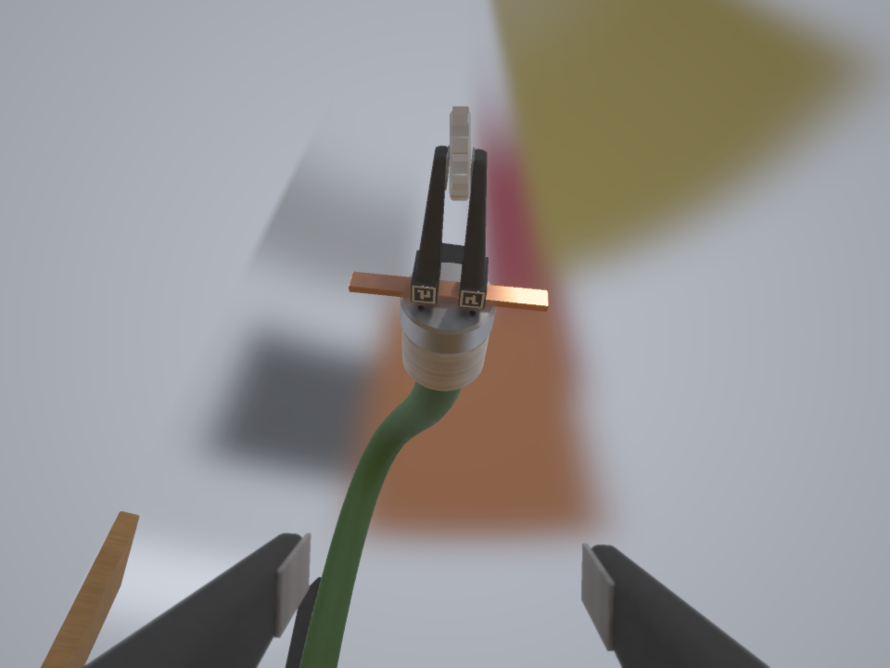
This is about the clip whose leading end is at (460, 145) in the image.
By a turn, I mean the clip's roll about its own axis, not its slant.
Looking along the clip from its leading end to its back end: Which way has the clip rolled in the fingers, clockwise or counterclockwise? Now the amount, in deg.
counterclockwise, 6 degrees
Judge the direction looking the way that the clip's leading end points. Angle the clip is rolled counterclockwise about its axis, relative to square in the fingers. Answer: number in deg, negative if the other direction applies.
-6
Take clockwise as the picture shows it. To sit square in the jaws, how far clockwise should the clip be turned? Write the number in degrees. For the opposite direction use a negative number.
6
